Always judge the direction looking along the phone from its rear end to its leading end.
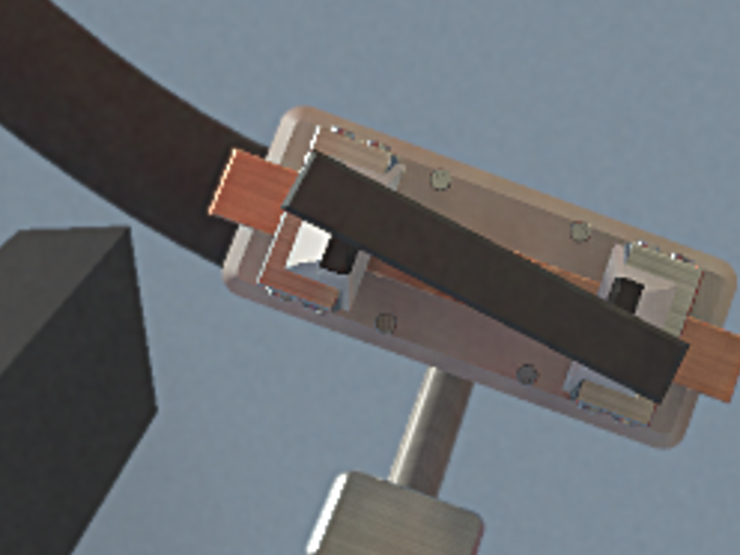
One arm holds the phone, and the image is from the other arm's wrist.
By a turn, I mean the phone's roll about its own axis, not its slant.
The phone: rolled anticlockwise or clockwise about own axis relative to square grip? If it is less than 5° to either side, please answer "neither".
anticlockwise
